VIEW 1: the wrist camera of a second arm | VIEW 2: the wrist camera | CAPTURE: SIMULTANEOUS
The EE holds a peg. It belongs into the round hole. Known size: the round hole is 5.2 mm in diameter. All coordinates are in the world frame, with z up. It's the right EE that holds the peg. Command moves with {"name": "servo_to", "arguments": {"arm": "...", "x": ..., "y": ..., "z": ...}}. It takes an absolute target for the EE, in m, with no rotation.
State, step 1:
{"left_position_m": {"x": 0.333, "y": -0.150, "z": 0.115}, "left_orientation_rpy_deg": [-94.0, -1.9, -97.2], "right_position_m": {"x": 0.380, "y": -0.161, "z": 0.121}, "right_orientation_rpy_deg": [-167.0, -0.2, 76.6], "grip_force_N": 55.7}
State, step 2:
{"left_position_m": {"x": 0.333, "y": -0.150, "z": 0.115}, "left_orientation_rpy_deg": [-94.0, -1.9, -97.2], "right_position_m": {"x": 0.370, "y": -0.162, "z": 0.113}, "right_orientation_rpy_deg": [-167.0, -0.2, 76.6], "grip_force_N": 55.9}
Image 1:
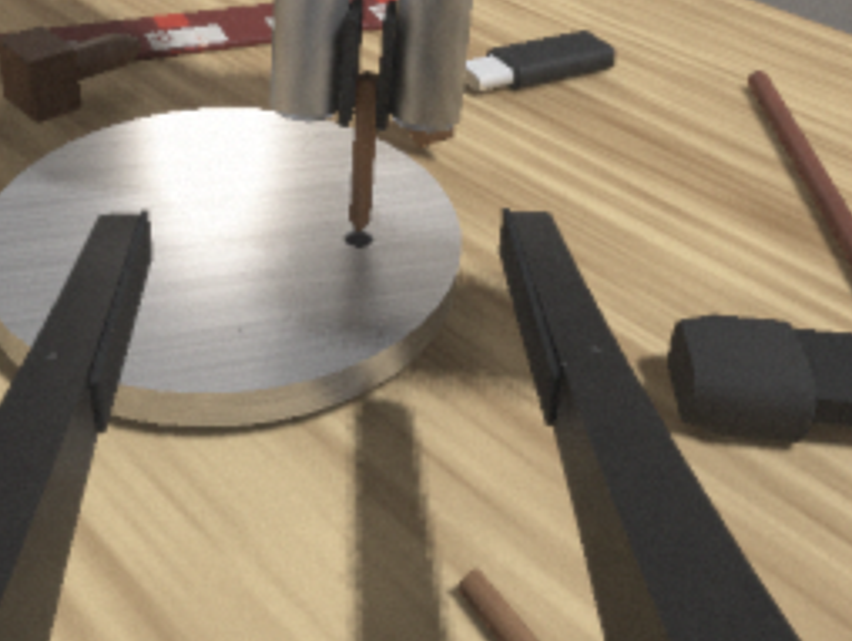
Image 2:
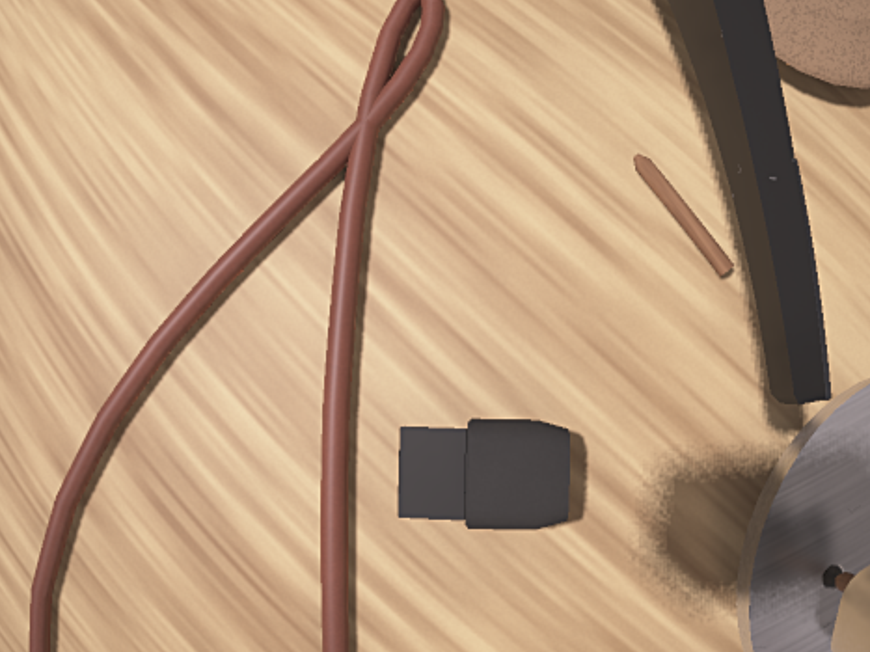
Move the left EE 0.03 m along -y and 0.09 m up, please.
{"name": "servo_to", "arguments": {"arm": "left", "x": 0.333, "y": -0.180, "z": 0.205}}
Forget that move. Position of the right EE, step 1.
{"x": 0.380, "y": -0.161, "z": 0.121}
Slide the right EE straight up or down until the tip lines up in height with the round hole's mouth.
{"name": "servo_to", "arguments": {"arm": "right", "x": 0.370, "y": -0.162, "z": 0.111}}
